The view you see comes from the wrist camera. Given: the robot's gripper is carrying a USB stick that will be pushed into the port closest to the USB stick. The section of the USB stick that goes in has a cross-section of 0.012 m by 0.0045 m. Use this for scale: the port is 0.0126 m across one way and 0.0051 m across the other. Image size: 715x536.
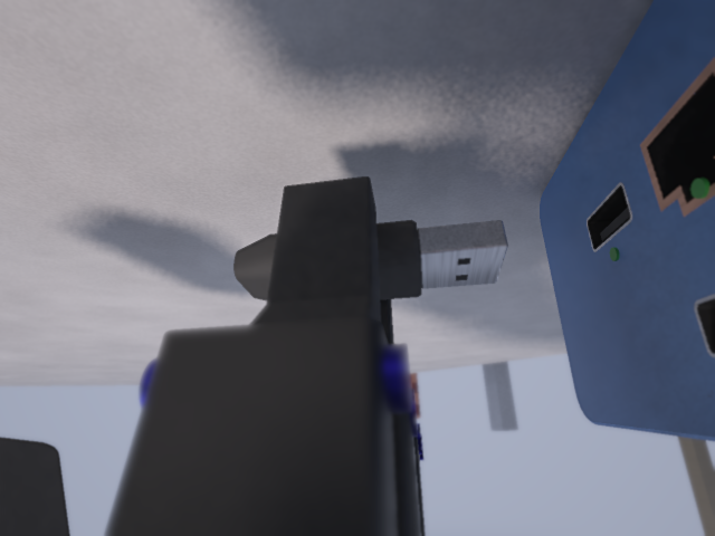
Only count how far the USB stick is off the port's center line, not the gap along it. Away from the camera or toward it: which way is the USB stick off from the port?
toward
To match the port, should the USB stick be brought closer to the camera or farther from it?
Farther
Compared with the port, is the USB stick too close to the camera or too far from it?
Too close
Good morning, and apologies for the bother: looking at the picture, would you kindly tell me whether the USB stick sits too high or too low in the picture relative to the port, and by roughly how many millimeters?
Too low, by 3.5 mm
